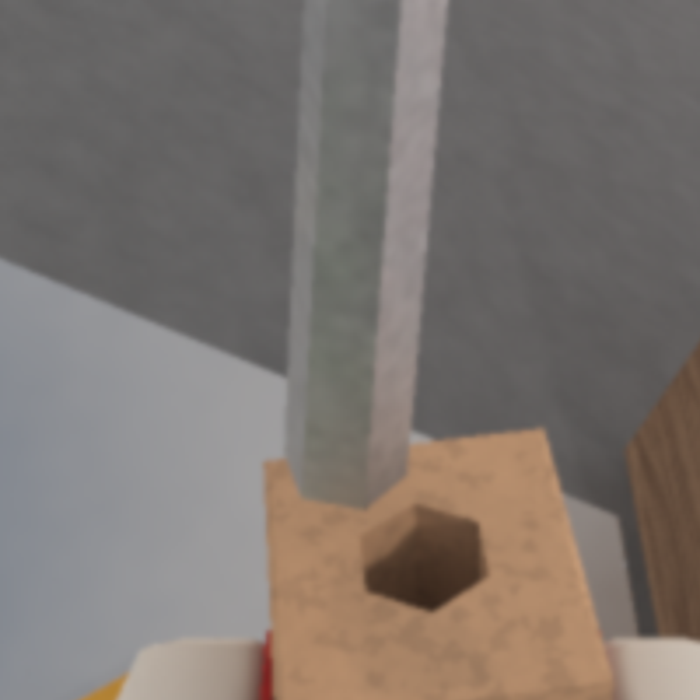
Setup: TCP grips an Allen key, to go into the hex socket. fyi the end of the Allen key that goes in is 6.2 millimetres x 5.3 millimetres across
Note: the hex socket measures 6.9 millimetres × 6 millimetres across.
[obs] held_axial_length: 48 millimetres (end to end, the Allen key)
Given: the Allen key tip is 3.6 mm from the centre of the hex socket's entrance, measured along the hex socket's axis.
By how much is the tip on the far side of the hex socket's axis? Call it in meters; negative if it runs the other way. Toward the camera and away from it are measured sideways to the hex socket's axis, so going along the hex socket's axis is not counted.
0.0023
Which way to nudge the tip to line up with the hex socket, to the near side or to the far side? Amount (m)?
Near side, 0.0023 m
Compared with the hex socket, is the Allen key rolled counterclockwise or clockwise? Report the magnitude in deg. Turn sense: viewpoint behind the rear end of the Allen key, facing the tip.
Counterclockwise, 13°
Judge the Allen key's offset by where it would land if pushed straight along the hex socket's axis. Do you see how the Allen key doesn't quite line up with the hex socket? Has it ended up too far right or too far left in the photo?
It's ended up too far left.
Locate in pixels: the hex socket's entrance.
(423,555)
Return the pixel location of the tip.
(344,470)
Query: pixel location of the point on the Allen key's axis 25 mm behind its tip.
(373,21)
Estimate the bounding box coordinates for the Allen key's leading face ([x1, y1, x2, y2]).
[285, 428, 403, 514]
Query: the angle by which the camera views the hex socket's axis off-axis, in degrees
44°
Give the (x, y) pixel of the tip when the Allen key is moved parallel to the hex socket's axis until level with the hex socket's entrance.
(348,525)
